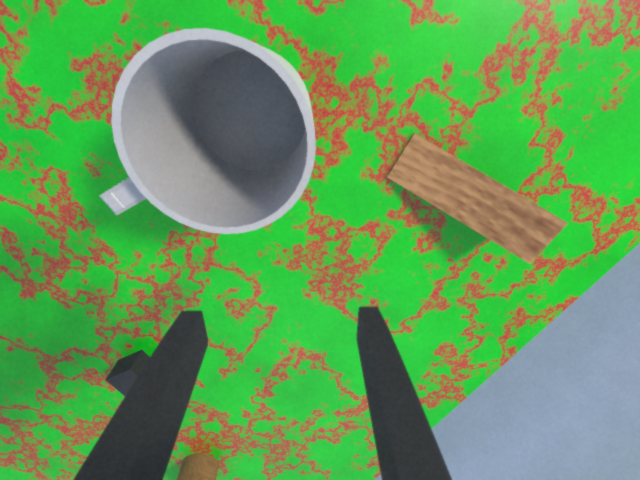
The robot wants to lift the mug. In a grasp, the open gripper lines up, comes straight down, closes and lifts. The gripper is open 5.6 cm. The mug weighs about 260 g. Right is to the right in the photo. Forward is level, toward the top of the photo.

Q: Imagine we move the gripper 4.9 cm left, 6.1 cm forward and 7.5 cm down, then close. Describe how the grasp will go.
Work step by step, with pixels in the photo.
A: Open fingertips: (123, 122) and (241, 121)
Their height above the table: 7.8 cm
Way in: clear.
The fingers overlap it by 2.5 cm from their tips.
Width at the pads: 0.5 cm
Once gripped, the pads press on it head-on.
Weight: about 260 g
Center of mass: (231, 129), 3.6 cm horizontally from the middle of where it's gripped
The pads can hold that.
Answer: It's held firmly, and lifts cleanly.
